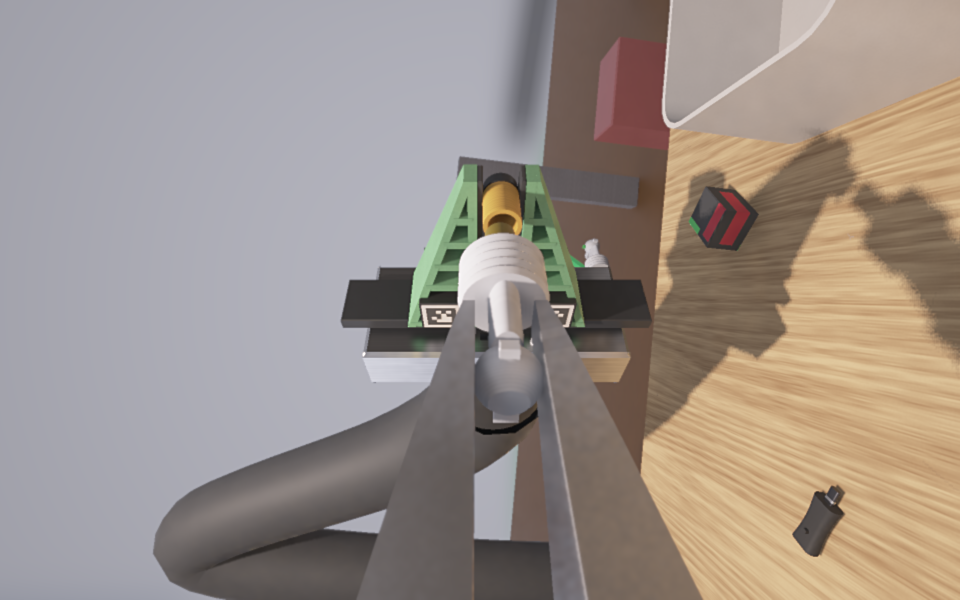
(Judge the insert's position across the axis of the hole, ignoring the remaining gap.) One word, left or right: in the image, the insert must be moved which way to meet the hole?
right

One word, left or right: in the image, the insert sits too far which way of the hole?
left

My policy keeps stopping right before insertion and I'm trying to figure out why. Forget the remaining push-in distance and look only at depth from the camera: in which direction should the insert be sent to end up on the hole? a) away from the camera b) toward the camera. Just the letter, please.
a
